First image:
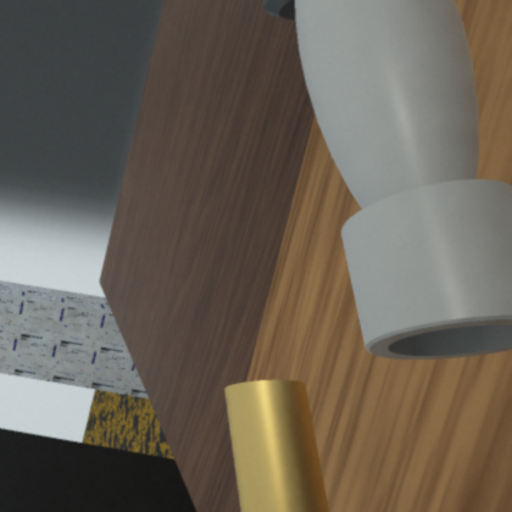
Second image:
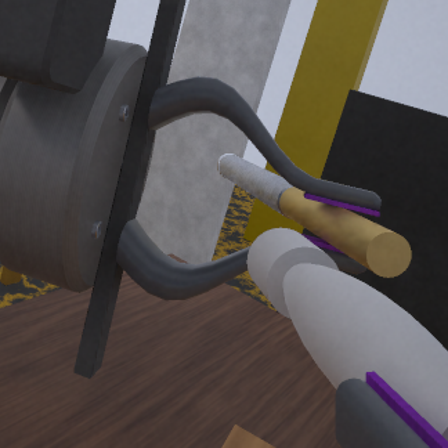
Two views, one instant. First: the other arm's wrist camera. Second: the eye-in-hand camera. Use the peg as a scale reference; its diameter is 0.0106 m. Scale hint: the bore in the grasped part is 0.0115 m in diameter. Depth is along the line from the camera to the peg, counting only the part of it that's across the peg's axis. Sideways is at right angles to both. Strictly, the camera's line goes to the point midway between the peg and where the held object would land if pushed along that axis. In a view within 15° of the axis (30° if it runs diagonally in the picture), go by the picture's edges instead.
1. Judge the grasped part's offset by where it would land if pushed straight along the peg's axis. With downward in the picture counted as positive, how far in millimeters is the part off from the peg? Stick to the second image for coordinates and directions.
+1.0 mm

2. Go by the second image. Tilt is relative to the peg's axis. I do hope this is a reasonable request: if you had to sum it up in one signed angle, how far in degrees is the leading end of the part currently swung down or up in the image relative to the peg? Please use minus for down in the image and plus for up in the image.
+2°

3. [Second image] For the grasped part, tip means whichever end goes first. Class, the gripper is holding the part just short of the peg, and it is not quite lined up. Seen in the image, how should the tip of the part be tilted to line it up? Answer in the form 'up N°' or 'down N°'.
down 2°

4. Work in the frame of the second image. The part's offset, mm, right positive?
-25.5 mm

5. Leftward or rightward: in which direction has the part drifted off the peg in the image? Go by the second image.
Leftward

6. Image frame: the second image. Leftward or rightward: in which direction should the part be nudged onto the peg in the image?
Rightward
